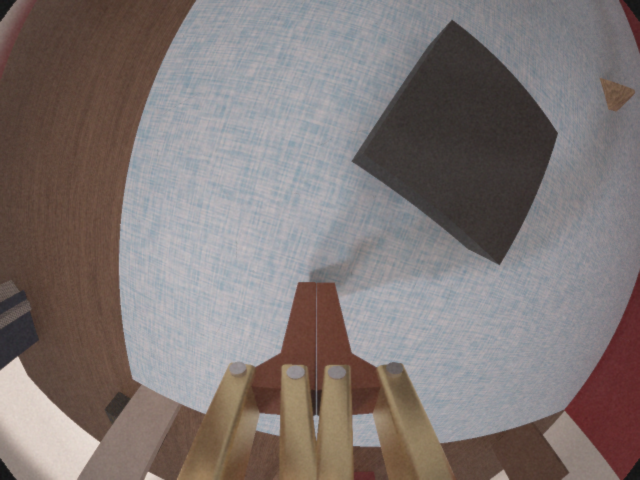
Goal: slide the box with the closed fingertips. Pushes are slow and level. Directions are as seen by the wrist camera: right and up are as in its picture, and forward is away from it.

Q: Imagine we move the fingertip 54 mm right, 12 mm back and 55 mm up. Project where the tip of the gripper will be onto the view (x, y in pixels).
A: (434, 175)

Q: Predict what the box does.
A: It slides along with almost no turn.

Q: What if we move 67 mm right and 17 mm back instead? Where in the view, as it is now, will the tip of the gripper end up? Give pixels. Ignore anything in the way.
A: (463, 296)
